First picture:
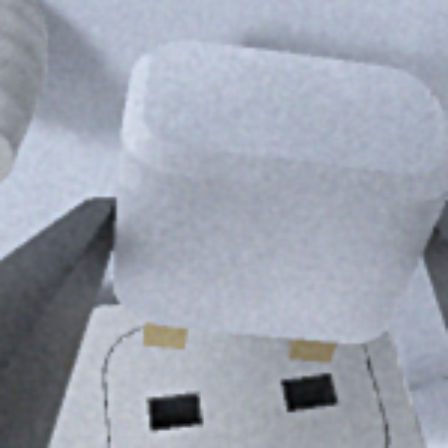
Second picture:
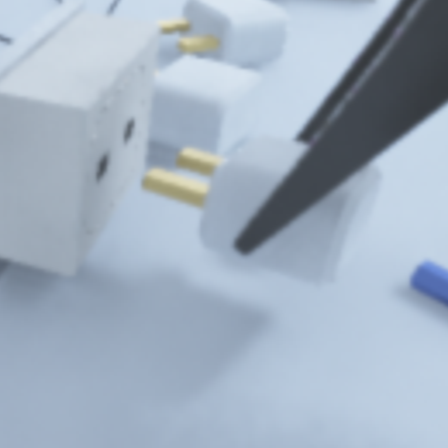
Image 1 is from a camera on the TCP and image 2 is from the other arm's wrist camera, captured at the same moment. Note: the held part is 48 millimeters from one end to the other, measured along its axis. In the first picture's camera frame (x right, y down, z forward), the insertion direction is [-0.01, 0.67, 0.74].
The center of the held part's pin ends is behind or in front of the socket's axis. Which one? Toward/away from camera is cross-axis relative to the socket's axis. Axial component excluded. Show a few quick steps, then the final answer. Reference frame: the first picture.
The first picture: tip at (236, 345), socket at (242, 402)
The second picture: tip at (164, 167), socket at (116, 148)
Let g be the gap along the axis, d the offset away from the first picture's camera, and s the offset to the right in the first picture
s ≈ -0.6 mm
In the first picture it looks 8.6 mm out along the axis: 0.49 g + 0.87 d = 8.6
In the second picture it looks 12.8 mm out along the axis: 0.97 g + 0.08 d - 0.22 s = 12.8
Solving: g = 12.8 mm, d = 2.7 mm
Final answer: behind

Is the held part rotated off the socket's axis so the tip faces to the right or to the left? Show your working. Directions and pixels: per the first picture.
Tip at (236, 345)
30 mm back along its center line: (269, 209)
If it were straight, that would be at (232, 213)
The difference has a component of 37.7 px to the right
At about 7.99 px/mm, that's 37.7 / 7.99 = 4.7 mm
Its back end leans asin(4.7 / 30) = 9° that way, so its tip points to the left
Final answer: left

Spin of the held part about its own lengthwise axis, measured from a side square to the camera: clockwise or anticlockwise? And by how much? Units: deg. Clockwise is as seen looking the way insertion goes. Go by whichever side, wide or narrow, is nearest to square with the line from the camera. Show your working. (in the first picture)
Across its tip, its midline runs from (143, 336) to (328, 354)
Square to the camera, that would run from (146, 323) to (327, 367)
So it's rolled about 10° anticlockwise
Final answer: 10° anticlockwise

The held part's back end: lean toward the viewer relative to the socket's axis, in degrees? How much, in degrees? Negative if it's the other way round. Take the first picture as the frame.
-2

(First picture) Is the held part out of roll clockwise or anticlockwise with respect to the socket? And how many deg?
10° clockwise
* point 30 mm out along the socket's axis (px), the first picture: (239, 291)
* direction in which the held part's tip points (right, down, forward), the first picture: [-0.16, 0.68, 0.71]
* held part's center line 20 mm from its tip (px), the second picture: (240, 190)
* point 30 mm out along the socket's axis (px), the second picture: (234, 172)
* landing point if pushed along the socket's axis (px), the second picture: (115, 156)
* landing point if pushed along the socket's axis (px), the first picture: (238, 388)

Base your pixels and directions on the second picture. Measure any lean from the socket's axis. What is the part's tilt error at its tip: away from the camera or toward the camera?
The tip is off by 8° away from the camera.

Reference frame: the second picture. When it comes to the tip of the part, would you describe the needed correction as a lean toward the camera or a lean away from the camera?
Toward

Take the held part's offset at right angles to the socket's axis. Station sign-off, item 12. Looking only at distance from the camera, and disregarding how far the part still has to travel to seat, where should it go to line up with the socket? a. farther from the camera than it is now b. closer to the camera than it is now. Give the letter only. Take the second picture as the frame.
b

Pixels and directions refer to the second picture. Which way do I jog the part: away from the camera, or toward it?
toward
